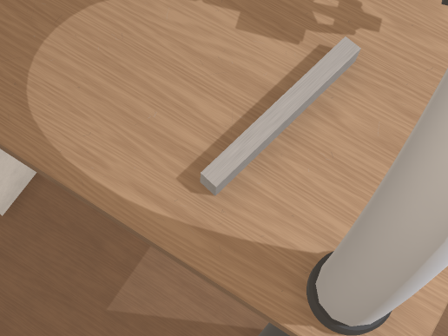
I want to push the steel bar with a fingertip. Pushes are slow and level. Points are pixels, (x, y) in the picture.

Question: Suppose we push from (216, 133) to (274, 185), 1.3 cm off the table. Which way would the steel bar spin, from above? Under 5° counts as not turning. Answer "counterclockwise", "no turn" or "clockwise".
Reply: counterclockwise
